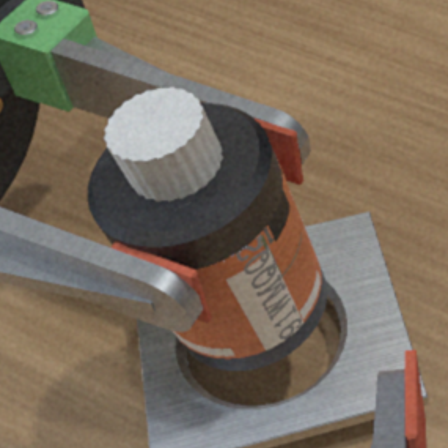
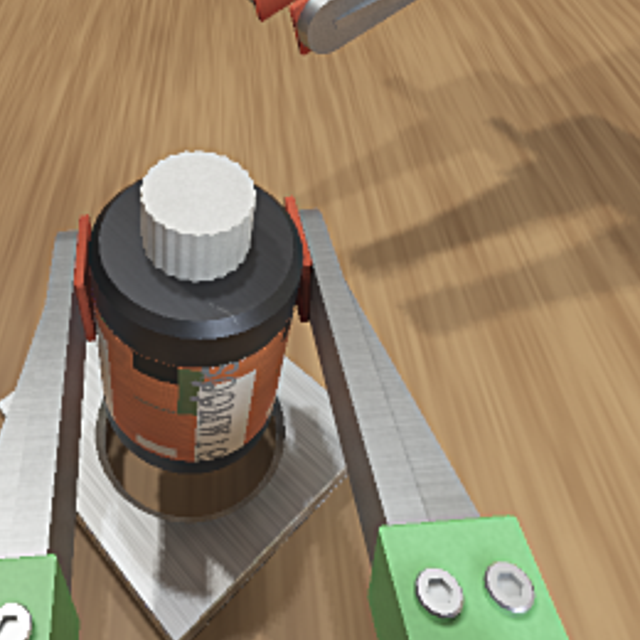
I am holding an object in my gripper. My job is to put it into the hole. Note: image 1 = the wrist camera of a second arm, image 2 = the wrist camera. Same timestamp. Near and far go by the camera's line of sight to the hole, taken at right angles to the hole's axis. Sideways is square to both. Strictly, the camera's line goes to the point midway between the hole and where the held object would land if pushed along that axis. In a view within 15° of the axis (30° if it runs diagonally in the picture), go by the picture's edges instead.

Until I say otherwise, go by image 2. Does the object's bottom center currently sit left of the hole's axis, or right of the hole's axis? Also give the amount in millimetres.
0 mm
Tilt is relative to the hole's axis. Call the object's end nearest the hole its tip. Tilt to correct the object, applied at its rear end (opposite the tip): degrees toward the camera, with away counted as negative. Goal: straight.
-5.0°
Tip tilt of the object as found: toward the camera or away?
As found, the tip is tilted 5.0° away from the camera.
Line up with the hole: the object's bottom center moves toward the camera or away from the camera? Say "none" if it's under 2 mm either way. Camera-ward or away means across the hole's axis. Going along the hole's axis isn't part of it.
none
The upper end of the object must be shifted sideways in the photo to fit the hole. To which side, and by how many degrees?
Left, 3.5°
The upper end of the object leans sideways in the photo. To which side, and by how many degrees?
Right, 3.5°
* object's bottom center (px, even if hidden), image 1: (253, 306)
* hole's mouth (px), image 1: (261, 331)
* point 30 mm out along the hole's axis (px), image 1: (239, 264)
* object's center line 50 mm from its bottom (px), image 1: (184, 179)
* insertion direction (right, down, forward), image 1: [0.01, 0.61, 0.79]
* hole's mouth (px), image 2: (189, 423)
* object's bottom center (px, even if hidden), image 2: (188, 391)
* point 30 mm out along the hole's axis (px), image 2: (183, 346)
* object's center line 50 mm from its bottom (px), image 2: (195, 254)
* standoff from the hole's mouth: 13 mm
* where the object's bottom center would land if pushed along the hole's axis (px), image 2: (190, 422)
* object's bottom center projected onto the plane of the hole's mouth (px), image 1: (262, 333)
